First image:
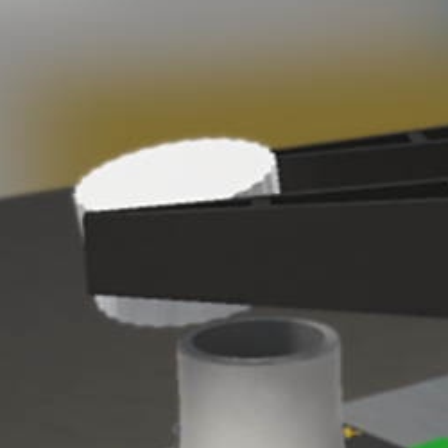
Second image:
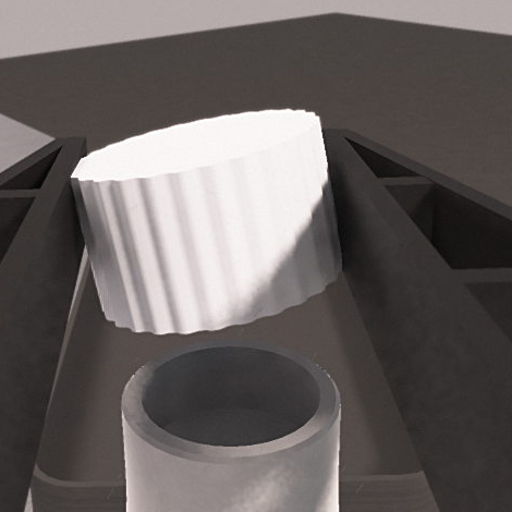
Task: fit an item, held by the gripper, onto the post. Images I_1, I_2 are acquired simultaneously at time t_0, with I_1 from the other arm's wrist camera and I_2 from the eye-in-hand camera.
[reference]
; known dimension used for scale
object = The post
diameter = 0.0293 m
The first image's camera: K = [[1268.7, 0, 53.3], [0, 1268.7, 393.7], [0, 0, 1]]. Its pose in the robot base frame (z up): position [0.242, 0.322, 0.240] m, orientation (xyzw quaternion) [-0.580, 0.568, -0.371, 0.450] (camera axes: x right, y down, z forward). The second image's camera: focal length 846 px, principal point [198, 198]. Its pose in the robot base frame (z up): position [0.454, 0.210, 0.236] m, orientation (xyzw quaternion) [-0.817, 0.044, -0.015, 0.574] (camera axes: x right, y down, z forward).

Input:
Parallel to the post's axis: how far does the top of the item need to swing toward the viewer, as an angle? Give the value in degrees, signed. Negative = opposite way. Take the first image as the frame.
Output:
-10
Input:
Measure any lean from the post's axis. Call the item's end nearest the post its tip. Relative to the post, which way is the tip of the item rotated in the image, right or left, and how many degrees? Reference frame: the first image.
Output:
Right, 6 degrees
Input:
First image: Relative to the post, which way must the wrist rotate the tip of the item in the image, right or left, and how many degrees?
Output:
Left, 6 degrees
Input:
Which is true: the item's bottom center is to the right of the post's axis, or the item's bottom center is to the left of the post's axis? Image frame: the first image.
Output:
Left
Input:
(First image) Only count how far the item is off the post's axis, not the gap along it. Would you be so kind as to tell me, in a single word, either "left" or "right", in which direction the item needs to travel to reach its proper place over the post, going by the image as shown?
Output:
right
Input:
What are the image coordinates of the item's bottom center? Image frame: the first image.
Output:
[191, 281]
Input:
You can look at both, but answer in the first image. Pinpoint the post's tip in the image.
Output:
[257, 338]
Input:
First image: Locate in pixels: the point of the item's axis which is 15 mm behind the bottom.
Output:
[178, 204]
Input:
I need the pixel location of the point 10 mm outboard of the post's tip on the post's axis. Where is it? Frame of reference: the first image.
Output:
[256, 284]
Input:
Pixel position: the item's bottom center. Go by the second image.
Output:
[222, 279]
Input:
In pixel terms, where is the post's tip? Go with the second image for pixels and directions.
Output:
[230, 391]
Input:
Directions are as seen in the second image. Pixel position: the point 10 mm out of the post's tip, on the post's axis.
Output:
[229, 325]
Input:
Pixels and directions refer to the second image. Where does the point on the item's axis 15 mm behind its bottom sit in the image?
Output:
[200, 179]
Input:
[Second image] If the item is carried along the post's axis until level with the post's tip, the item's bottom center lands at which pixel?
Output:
[223, 348]
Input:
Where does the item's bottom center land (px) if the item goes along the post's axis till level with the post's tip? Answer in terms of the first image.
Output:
[194, 341]
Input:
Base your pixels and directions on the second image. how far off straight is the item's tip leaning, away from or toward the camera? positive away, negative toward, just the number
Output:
-5°
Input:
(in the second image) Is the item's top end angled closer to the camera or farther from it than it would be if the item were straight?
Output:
It's angled farther from the camera.
